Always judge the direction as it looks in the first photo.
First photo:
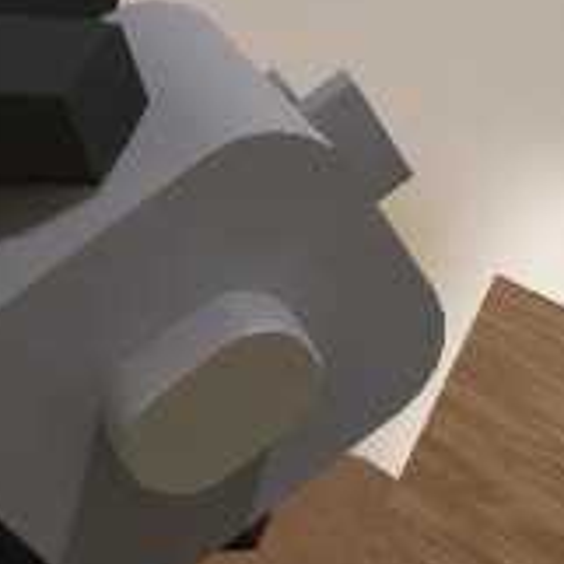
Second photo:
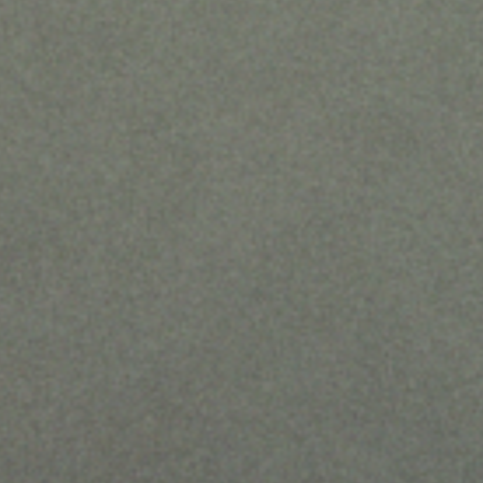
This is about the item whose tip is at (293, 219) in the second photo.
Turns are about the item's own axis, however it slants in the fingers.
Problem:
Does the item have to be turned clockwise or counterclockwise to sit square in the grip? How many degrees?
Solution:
Clockwise, 15°
